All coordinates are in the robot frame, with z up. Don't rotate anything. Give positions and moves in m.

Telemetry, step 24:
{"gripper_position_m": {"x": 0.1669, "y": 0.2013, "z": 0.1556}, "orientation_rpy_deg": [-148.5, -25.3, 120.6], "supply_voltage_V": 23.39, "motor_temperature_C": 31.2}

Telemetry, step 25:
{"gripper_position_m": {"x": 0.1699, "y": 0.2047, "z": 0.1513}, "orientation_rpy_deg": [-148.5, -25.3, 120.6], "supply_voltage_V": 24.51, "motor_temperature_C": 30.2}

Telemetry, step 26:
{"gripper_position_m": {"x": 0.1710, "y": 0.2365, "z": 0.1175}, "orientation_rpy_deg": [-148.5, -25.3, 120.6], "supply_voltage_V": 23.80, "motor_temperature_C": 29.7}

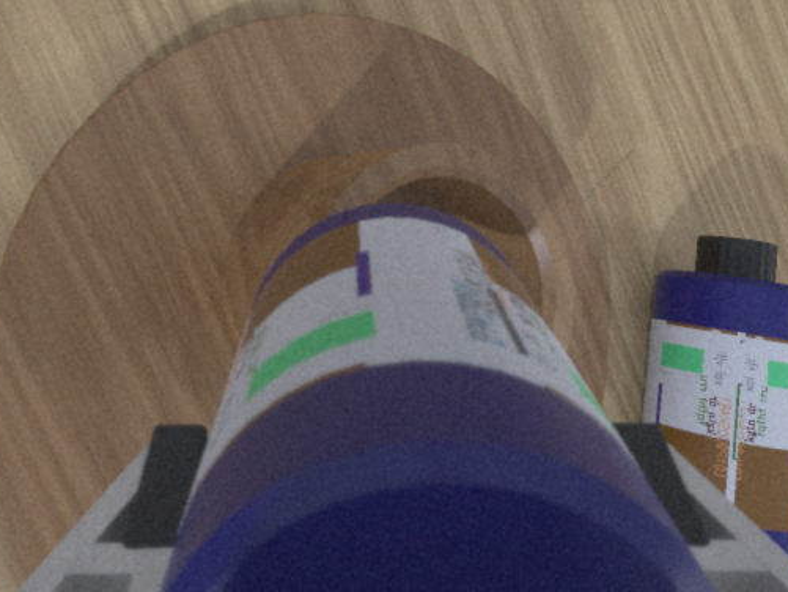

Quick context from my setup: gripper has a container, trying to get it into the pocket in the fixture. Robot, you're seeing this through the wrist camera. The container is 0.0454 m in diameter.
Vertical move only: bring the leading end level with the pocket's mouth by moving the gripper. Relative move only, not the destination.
{"x": 0.0000, "y": 0.0000, "z": -0.0213}

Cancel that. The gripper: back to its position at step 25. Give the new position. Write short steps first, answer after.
Now at {"x": 0.1710, "y": 0.2365, "z": 0.1175}
Move by {"x": -0.0011, "y": -0.0318, "z": 0.0338}
x: 0.1710 - 0.0011 = 0.1699
y: 0.2365 - 0.0318 = 0.2047
z: 0.1175 + 0.0338 = 0.1513
Answer: {"x": 0.1699, "y": 0.2047, "z": 0.1513}
